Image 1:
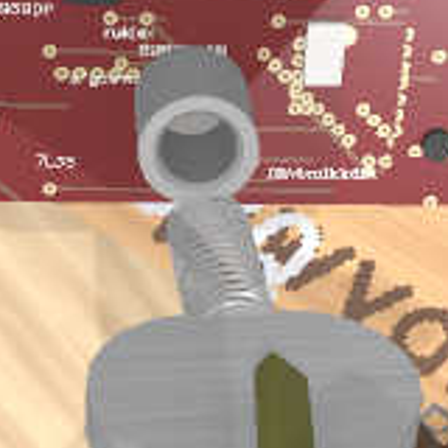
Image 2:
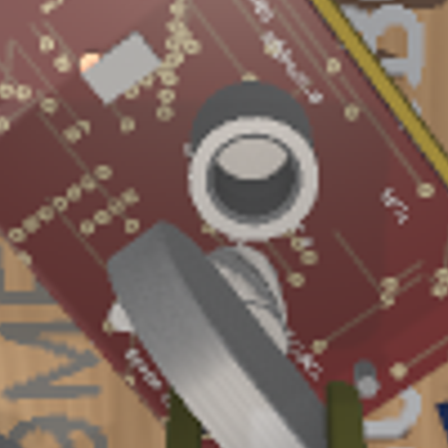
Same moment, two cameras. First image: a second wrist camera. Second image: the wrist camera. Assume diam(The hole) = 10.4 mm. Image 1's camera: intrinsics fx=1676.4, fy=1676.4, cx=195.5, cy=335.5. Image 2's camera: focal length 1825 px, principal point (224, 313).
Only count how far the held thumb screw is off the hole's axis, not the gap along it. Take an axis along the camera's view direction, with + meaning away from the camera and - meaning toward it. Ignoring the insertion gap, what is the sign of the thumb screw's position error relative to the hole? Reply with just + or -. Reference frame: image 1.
-

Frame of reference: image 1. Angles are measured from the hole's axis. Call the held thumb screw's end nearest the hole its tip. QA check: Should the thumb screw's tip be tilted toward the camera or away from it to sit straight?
The tip should be tilted 5° away from the camera.

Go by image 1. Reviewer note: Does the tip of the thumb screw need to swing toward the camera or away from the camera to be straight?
The tip needs to swing 5° away from the camera.

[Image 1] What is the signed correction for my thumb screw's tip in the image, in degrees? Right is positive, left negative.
4°

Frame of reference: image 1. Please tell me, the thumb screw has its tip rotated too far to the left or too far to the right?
Too far to the left.
